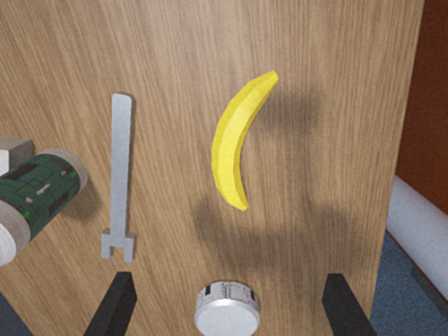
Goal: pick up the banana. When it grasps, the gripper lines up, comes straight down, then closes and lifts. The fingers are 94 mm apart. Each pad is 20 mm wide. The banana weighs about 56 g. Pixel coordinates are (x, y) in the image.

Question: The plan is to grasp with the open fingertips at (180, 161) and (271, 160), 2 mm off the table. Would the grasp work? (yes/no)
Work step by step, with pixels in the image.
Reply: Way in: clear.
The fingers overlap it by 22 mm from their tips.
Width at the pads: 28 mm
Once gripped, the pads press on it head-on.
Weight: about 56 g
Center of mass: (234, 148), 20 mm horizontally from the middle of where it's gripped
The pads can hold that.
Answer: yes
